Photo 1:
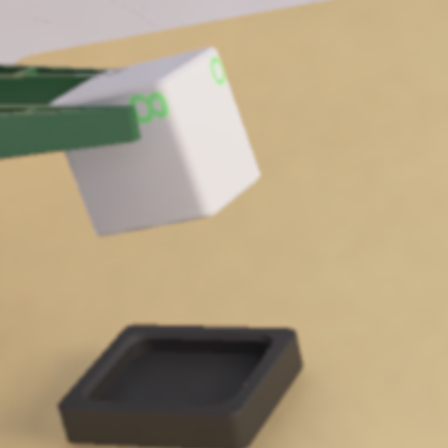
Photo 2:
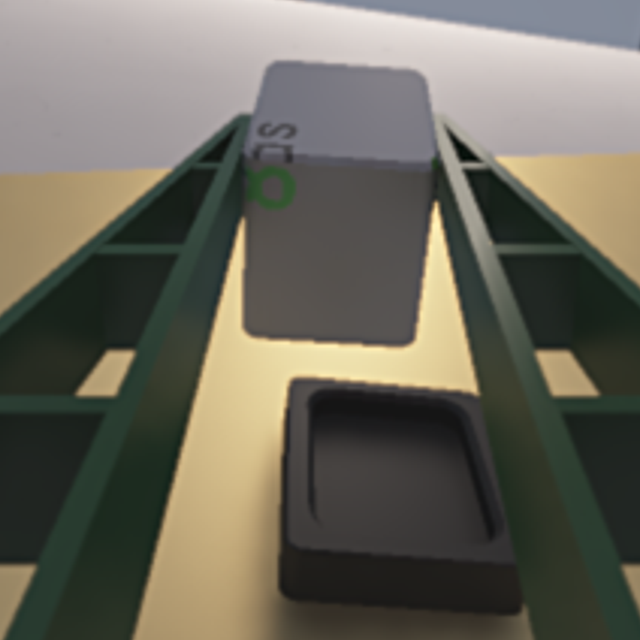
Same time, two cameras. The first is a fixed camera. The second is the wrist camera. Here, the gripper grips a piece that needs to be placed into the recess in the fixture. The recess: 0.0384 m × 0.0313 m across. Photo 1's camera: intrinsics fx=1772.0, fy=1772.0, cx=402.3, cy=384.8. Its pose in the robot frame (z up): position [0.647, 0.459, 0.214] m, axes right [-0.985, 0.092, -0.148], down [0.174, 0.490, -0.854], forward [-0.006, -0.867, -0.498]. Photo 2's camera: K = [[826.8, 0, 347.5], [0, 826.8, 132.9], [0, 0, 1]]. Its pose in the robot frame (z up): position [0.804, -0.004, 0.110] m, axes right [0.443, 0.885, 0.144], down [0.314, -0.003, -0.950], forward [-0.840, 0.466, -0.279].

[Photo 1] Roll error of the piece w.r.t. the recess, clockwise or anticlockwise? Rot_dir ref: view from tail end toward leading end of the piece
Clockwise
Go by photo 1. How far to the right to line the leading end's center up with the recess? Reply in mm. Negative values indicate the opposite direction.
-9.2
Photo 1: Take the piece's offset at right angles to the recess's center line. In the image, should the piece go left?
Yes
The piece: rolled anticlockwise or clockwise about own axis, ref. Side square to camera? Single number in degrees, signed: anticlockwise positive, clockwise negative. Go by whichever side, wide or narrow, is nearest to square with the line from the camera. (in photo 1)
-34.8
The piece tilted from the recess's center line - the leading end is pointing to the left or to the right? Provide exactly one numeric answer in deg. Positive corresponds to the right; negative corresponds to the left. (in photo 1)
+6.9
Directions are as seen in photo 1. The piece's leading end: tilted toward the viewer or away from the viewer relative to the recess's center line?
Toward
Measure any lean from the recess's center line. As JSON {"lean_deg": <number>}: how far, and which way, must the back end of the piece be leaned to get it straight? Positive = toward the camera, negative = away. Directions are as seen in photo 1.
{"lean_deg": 9.8}
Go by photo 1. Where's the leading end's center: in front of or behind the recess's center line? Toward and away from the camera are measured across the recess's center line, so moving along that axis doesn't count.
Behind
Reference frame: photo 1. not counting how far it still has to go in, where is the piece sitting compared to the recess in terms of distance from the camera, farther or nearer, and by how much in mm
farther, 14.6 mm
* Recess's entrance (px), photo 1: (178, 366)
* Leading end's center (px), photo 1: (179, 207)
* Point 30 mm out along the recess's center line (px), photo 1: (151, 257)
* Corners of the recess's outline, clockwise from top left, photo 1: (135, 333), (273, 336), (225, 403), (80, 397)
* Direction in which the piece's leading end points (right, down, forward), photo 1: [0.30, 0.89, 0.36]
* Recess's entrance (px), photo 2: (397, 456)
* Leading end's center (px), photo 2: (332, 279)
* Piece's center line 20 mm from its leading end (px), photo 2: (339, 180)
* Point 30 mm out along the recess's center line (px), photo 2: (424, 314)
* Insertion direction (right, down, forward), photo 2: [-0.14, 0.95, 0.28]
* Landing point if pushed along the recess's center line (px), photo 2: (306, 446)
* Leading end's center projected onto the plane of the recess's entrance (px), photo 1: (208, 331)
